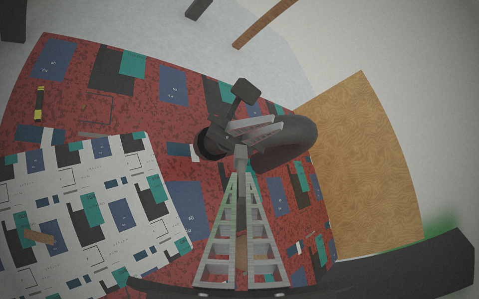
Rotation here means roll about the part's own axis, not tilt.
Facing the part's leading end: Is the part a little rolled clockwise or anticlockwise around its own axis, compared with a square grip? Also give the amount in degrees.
9° anticlockwise
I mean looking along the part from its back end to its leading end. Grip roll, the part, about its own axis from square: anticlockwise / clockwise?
clockwise
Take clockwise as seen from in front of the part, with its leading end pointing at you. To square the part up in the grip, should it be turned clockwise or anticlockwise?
clockwise
